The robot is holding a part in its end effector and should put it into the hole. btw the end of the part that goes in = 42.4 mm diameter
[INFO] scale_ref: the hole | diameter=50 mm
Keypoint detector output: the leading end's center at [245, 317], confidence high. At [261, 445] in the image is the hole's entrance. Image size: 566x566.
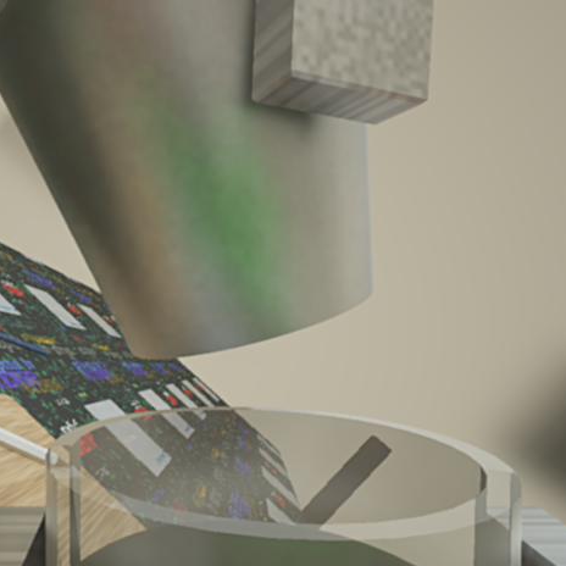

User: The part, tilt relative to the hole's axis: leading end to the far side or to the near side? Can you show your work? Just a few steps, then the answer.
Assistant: If it were straight, the part would be seen about 90° from end-on
It's seen about 80° from end-on
Its back end leans 90 - 80 = 10° to the near side, so its leading end points to the far side
So: Far side

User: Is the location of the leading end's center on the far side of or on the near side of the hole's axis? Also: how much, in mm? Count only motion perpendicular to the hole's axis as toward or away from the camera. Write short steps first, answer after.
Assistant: Leading end at [245, 317], hole at [261, 445]
Gap along the axis ≈ 16.8 mm
Pushed straight in, it lands at [245, 411]
Its miss has a component of 32.1 px to the far side
Scale that way ≈ 1.4 px/mm
Offset = 32.1 / 1.4 = 22.9 mm
So: Far side, 22.9 mm

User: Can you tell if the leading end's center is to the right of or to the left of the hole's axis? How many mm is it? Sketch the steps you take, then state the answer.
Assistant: Leading end at [245, 317], hole at [261, 445]
Gap along the axis ≈ 16.8 mm
Pushed straight in, it lands at [245, 411]
Its miss has a component of 15.4 px left
Scale that way ≈ 6.56 px/mm
Offset = 15.4 / 6.56 = 2.3 mm
So: Left, 2.3 mm
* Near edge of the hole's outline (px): [266, 521]
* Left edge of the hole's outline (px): [81, 436]
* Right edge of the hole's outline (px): [468, 455]
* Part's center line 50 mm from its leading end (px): [167, 25]
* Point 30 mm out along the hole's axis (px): [262, 217]
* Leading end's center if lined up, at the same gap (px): [261, 318]
